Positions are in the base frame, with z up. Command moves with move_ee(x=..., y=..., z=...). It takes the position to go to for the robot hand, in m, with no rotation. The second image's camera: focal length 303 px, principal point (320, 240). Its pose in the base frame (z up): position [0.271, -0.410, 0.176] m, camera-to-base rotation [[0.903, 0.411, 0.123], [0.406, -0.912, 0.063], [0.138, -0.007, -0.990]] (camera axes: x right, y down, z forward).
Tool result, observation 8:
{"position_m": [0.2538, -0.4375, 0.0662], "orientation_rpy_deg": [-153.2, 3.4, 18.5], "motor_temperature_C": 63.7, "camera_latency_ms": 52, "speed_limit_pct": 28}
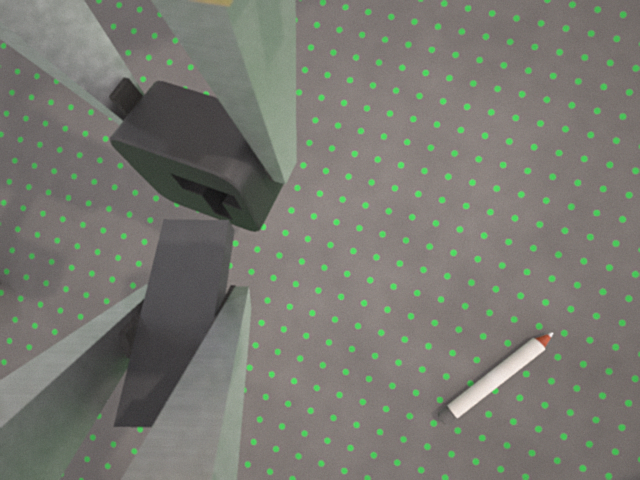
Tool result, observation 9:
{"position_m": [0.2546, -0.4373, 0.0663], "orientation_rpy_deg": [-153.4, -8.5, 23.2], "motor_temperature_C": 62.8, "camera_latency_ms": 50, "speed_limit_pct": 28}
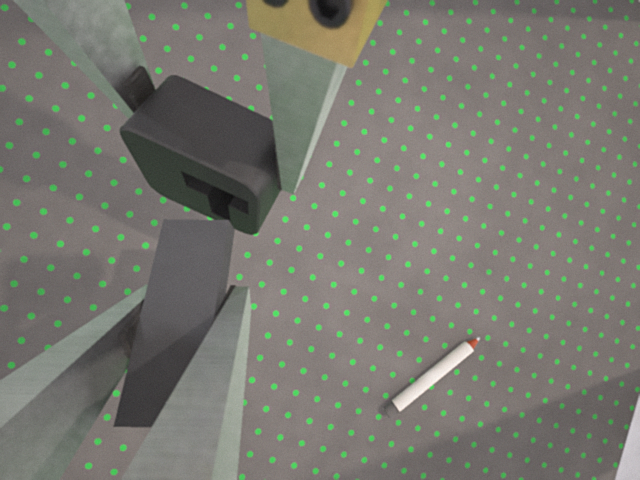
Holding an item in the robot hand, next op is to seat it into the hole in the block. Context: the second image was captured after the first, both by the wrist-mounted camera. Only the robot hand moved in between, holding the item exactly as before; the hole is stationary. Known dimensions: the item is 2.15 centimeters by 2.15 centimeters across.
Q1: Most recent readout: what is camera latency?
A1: 50 ms

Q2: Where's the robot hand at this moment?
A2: [0.2546, -0.4373, 0.0663]

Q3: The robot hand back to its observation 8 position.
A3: move_ee(x=0.2538, y=-0.4375, z=0.0662)
